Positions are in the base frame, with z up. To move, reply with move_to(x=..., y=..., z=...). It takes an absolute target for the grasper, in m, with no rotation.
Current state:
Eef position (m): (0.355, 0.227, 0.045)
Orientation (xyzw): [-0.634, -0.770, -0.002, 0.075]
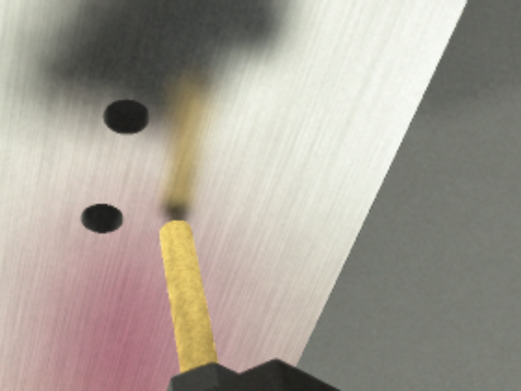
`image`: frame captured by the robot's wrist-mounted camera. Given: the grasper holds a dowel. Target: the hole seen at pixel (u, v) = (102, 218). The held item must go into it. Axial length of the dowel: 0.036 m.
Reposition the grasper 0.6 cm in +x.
move_to(x=0.361, y=0.227, z=0.045)
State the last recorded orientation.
[-0.634, -0.770, -0.002, 0.075]
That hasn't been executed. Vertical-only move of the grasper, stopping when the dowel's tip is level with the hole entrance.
move_to(x=0.355, y=0.227, z=0.043)
